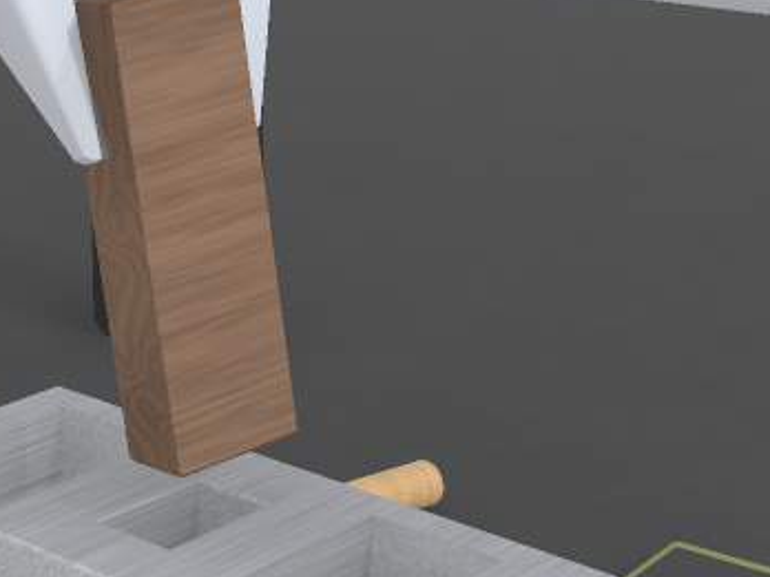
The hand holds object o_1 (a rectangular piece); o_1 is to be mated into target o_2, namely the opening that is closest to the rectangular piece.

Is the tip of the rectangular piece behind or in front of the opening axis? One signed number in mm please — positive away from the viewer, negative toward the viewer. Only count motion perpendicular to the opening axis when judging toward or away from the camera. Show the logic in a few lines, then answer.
Tip at (214, 449), opening at (184, 511)
Gap along the axis ≈ 13.5 mm
Pushed straight in, it lands at (212, 500)
Its miss has a component of 12.7 px away from the viewer
Scale that way ≈ 1.67 px/mm
Offset = 12.7 / 1.67 = 7.6 mm
Answer: 7.6

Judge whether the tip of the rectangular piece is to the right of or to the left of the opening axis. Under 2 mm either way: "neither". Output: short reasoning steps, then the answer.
Tip at (214, 449), opening at (184, 511)
Gap along the axis ≈ 13.5 mm
Pushed straight in, it lands at (212, 500)
Its miss has a component of 27.7 px to the right
Scale that way ≈ 4.18 px/mm
Offset = 27.7 / 4.18 = 6.6 mm
Answer: right

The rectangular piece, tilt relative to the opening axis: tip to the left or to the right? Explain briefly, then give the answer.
Tip at (214, 449)
50 mm back along its center line: (185, 250)
If it were straight, that would be at (220, 250)
The difference has a component of 35.4 px to the left
At about 4.31 px/mm, that's 35.4 / 4.31 = 8.2 mm
Its rear end leans asin(8.2 / 50) = 9° that way, so its tip points to the right
Answer: right

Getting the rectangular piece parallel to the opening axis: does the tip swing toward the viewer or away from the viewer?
away

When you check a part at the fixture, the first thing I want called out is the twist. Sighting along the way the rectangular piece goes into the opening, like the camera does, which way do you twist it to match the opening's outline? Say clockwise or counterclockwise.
counterclockwise

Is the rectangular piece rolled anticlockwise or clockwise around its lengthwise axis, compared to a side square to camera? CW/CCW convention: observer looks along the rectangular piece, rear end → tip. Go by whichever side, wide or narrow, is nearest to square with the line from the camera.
anticlockwise

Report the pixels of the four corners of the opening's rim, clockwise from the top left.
(100, 520), (198, 478), (266, 503), (168, 547)

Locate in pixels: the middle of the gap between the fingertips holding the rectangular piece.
(170, 147)

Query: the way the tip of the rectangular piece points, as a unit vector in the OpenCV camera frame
[0.17, 0.95, 0.27]

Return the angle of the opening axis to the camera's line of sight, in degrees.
66

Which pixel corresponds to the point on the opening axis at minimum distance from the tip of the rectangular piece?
(185, 460)
